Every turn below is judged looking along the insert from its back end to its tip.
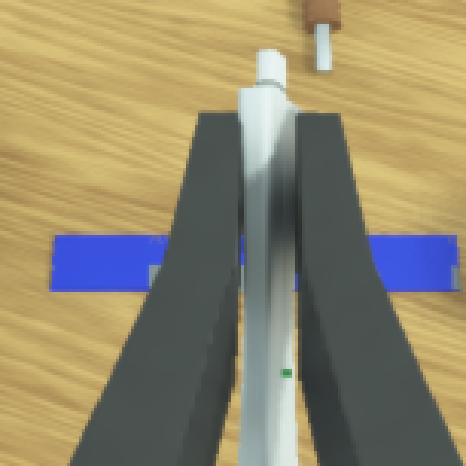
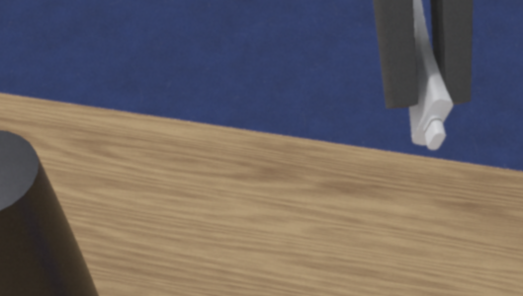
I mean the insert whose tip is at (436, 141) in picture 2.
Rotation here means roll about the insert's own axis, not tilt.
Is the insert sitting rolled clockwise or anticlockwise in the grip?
anticlockwise
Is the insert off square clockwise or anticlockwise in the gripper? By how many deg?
19° anticlockwise
